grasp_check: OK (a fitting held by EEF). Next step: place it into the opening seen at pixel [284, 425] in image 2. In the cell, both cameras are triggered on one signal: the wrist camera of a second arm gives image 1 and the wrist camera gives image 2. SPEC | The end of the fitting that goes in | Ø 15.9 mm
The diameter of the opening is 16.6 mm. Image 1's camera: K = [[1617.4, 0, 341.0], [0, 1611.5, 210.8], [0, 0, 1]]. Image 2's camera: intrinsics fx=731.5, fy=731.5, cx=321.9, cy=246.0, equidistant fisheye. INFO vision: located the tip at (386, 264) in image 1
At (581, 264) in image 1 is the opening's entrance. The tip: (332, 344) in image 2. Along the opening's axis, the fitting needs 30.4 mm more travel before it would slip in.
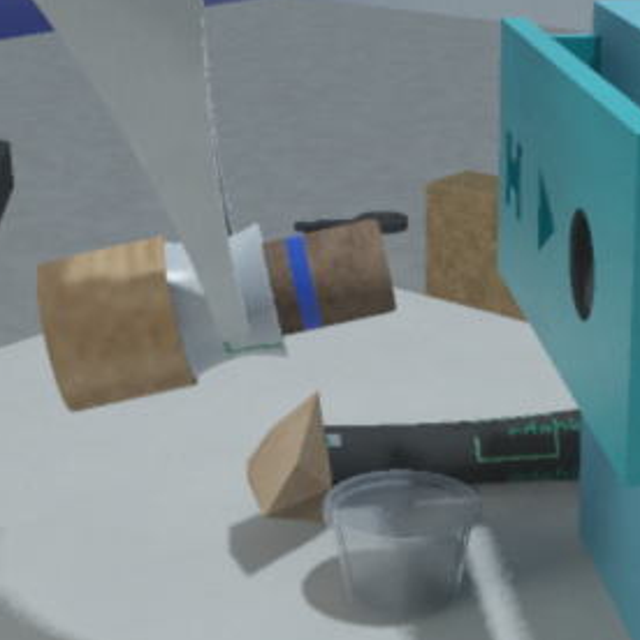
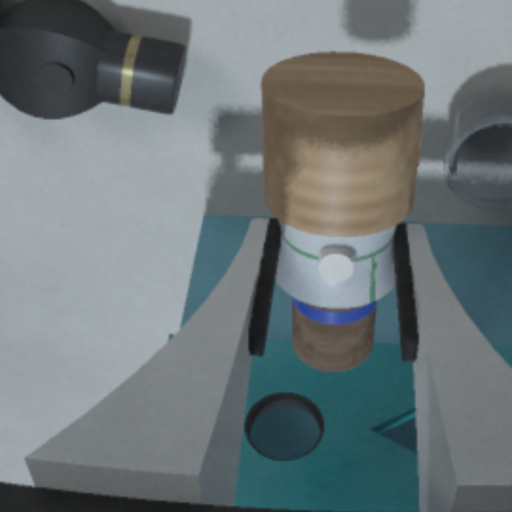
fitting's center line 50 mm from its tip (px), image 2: (342, 112)
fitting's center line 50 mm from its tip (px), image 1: (90, 330)
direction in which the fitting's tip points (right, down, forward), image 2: [-0.02, 0.81, 0.59]
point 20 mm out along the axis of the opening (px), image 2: (281, 379)
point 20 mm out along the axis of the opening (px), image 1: (458, 269)
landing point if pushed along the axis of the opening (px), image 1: (567, 257)
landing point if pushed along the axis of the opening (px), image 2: (329, 420)
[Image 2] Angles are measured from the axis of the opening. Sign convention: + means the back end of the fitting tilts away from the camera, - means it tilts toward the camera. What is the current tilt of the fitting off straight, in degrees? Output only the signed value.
+11
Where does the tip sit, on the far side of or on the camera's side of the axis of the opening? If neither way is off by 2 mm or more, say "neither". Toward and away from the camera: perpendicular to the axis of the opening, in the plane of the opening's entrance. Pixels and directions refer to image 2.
neither
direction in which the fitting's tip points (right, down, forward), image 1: [0.98, -0.22, 0.02]
